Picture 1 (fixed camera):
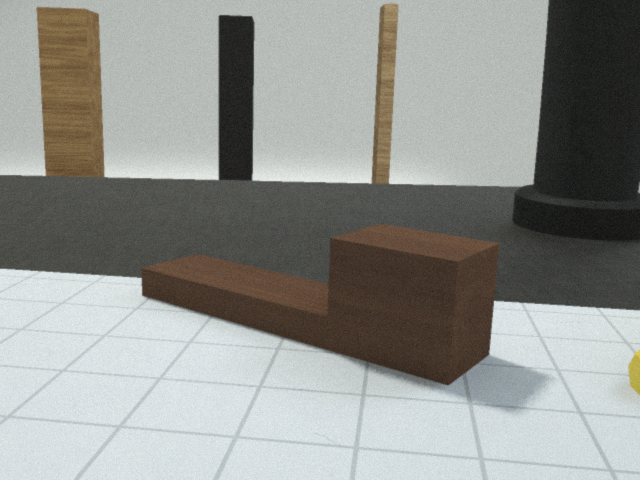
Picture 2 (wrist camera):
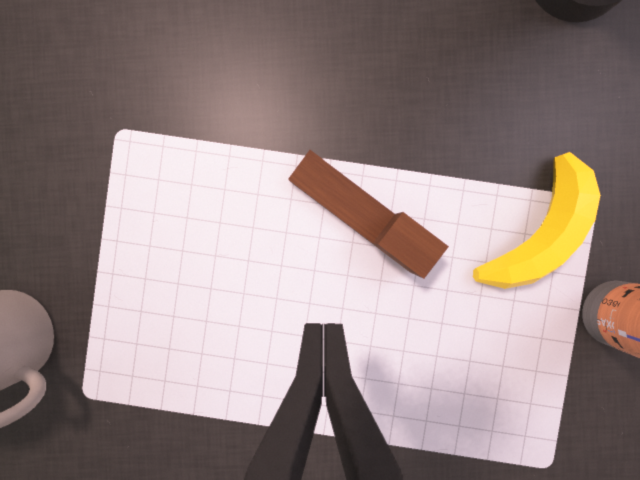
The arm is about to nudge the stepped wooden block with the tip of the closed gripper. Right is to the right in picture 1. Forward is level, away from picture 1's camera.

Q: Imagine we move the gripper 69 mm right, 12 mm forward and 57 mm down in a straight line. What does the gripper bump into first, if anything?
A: Nothing
